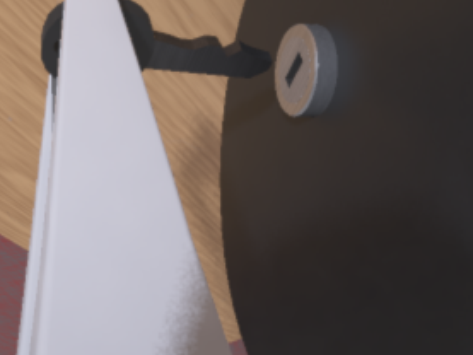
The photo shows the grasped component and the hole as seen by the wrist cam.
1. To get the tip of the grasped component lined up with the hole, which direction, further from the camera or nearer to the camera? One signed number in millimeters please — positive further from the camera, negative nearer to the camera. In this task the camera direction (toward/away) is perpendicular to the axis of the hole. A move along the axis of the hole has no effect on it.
3

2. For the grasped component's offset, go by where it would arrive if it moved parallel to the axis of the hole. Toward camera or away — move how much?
3 mm away from the camera.

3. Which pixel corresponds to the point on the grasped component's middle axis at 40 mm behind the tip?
[64, 39]

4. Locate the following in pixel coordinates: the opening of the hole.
[294, 69]

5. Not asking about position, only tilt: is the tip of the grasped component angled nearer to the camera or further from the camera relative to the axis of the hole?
Further

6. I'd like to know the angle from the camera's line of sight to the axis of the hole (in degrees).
62.9 deg

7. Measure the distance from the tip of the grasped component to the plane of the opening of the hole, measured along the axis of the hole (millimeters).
7 mm

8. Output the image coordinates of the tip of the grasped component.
[268, 61]

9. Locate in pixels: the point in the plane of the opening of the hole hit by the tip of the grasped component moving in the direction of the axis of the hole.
[301, 63]
